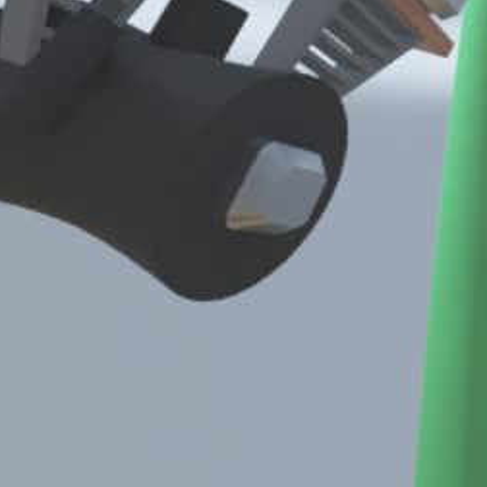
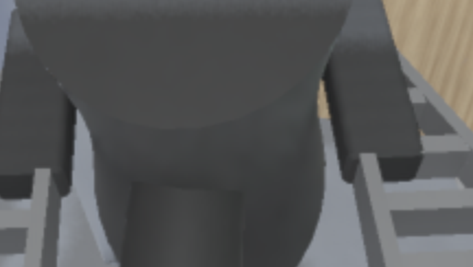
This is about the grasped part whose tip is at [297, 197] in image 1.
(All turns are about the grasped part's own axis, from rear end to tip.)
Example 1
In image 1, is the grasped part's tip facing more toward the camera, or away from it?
Toward
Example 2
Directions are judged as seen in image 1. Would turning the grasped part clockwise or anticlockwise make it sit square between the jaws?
Clockwise
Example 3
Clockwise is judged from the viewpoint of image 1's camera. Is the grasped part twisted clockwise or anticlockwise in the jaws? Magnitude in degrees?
Anticlockwise, 8°
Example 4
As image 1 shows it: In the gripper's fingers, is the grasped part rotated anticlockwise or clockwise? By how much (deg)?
Anticlockwise, 8°
